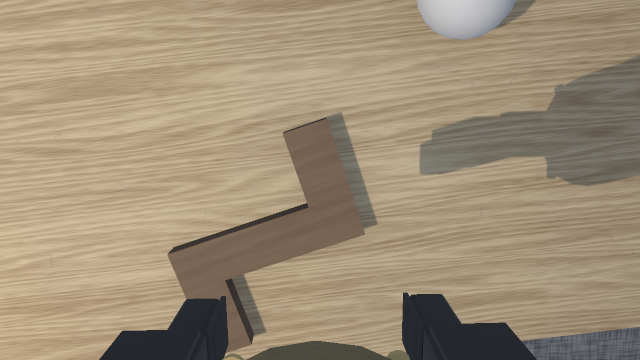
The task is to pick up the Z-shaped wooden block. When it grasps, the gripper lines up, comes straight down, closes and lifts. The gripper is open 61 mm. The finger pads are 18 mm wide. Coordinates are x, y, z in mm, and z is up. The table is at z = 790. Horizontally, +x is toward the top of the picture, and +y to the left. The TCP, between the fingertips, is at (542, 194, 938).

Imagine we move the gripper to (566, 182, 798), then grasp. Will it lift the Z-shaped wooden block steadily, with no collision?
Yes.

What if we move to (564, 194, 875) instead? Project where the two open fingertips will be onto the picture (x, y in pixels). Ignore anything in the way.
(250, 211) and (376, 209)
